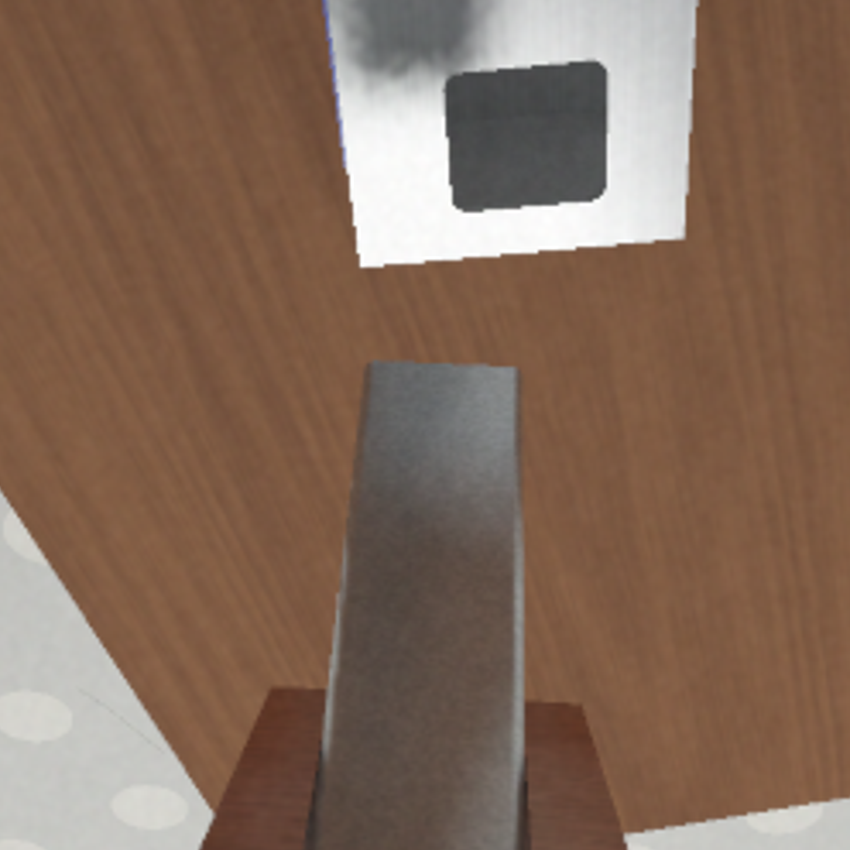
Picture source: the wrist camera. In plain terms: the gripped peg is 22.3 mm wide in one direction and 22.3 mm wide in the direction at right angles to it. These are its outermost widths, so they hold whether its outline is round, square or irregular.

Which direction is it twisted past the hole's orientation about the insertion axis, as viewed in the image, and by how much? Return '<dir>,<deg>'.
clockwise,6
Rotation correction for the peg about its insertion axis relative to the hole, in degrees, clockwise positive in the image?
-6
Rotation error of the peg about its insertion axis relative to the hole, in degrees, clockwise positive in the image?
+6
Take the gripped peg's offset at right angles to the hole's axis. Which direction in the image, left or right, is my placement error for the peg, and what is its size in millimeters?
Left, 16.8 mm
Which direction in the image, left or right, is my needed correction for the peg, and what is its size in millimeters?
Right, 16.8 mm
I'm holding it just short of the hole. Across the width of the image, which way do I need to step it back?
To the right.
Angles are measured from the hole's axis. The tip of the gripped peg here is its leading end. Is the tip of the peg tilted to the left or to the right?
The tip is tilted to the right.
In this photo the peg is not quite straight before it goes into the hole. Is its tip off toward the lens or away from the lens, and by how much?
Away from the lens, 3°
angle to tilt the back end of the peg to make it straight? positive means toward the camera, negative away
-3°
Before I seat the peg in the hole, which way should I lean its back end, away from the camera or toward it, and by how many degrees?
Away from the camera, by 3 degrees.
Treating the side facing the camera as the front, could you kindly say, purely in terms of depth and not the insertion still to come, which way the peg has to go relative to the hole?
Toward the front
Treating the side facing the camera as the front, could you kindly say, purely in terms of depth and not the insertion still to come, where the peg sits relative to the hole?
Behind it
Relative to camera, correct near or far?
Near
